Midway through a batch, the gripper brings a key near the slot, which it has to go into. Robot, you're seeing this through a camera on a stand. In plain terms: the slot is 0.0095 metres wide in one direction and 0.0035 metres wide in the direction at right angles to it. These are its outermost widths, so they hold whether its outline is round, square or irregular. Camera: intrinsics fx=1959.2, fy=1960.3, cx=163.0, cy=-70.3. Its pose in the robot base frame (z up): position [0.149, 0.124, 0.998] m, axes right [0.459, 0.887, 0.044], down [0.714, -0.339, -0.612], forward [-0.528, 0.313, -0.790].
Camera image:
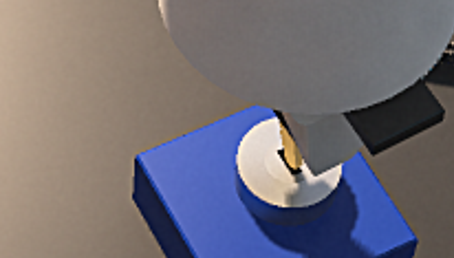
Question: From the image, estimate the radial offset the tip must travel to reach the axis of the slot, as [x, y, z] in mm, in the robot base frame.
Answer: [-0.7, -0.2, 0.0]

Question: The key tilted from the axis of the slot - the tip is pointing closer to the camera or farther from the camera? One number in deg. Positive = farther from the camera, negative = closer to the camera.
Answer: 5

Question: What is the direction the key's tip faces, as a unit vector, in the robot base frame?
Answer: [-0.01, 0.13, -0.99]

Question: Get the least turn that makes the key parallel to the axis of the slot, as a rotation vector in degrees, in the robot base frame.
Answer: [-8, 0, 0]

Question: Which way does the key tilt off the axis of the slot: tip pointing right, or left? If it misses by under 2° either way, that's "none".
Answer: Right

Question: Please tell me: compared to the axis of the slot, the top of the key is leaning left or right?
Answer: Left
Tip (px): x=291, y=160
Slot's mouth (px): x=289, y=161
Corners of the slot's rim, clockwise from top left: x=276, y=151, x=286, y=146, x=302, y=171, x=292, y=176
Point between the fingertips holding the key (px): x=296, y=114
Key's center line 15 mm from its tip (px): x=290, y=136
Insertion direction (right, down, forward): [-0.04, 0.61, 0.79]
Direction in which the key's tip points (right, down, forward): [0.07, 0.56, 0.83]
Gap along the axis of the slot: 0.1 cm
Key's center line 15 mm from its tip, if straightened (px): x=296, y=133
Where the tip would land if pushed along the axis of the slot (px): x=291, y=162
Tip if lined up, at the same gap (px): x=290, y=159
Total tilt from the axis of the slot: 8°
